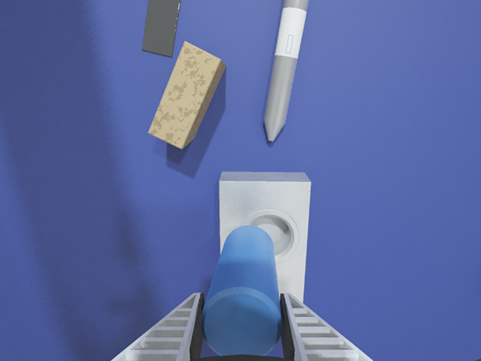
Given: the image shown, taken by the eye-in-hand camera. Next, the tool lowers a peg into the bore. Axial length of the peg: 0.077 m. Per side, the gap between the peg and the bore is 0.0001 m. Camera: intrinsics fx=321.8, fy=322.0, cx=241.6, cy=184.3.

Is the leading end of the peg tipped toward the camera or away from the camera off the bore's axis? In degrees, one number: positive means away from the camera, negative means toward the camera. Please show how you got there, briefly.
Leading end at (248, 248)
50 mm back along its center line: (244, 290)
If it were straight, that would be at (249, 301)
The difference has a component of 11.1 px toward the camera
At about 1.96 px/mm, that's 11.1 / 1.96 = 5.7 mm
Its rear end leans asin(5.7 / 50) = 7° that way, so its leading end points away from the camera
Final answer: 7

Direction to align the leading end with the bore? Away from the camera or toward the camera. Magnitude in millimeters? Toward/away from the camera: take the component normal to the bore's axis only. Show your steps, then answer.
Leading end at (248, 248), bore at (269, 238)
Gap along the axis ≈ 25.6 mm
Pushed straight in, it lands at (248, 230)
Its miss has a component of 9.1 px toward the camera
Scale that way ≈ 1.37 px/mm
Offset = 9.1 / 1.37 = 6.6 mm
Final answer: Away, 6.6 mm

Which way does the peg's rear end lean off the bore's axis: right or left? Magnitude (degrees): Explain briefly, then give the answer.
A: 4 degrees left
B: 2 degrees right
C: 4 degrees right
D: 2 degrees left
Leading end at (248, 248)
50 mm back along its center line: (244, 290)
If it were straight, that would be at (249, 301)
The difference has a component of 3.6 px left
At about 2.27 px/mm, that's 3.6 / 2.27 = 1.6 mm
Its rear end leans asin(1.6 / 50) = 2° that way, so its leading end points right
Final answer: D

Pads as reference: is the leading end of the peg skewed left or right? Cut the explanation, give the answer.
Right
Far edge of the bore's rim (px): (270, 257)
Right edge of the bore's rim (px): (291, 236)
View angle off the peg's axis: 21 degrees
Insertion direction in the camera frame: [0.02, -0.28, 0.96]
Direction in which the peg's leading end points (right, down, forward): [0.06, -0.17, 0.98]
